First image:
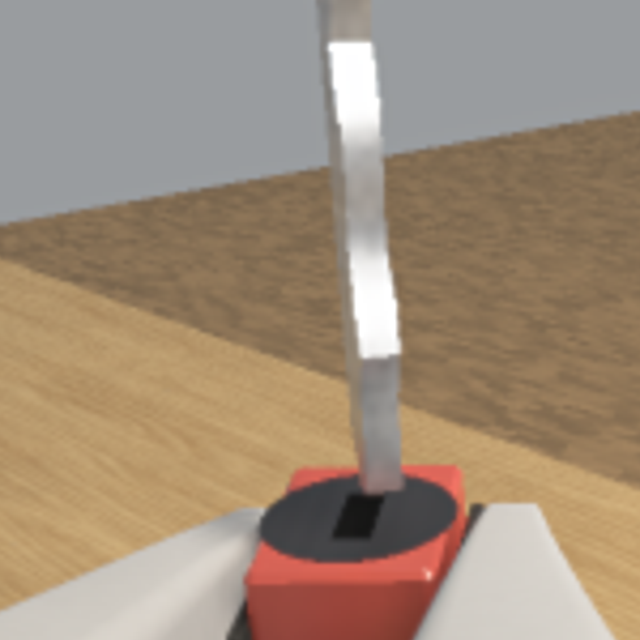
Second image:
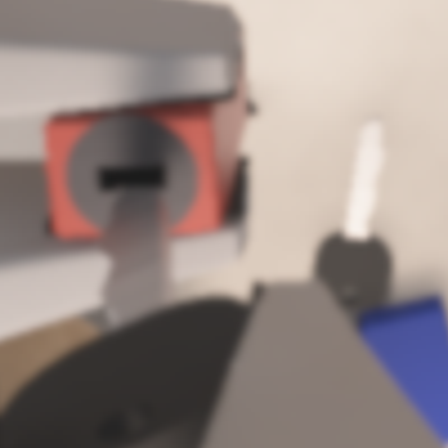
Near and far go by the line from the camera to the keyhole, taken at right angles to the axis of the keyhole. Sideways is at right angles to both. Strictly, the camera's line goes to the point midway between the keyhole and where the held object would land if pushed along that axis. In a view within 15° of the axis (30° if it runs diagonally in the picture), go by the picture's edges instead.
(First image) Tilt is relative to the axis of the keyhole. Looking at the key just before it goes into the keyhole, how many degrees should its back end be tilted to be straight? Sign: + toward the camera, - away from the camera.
+8°
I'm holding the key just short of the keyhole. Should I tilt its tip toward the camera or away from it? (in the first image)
Away from the camera.
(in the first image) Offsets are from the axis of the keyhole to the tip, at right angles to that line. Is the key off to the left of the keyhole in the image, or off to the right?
It's off to the right.
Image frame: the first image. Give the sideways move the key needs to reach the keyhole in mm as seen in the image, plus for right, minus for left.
-1.5 mm
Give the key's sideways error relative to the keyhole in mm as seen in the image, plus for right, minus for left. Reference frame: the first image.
+1.5 mm
